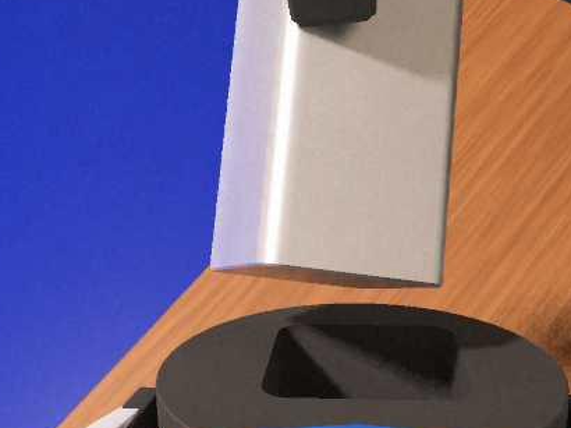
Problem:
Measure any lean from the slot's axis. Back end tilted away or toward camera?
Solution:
away

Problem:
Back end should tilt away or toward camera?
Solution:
toward

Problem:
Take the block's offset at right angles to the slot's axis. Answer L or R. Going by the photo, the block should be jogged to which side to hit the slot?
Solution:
R

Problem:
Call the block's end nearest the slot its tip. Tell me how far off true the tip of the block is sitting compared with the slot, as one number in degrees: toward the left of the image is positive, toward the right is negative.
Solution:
5.0°
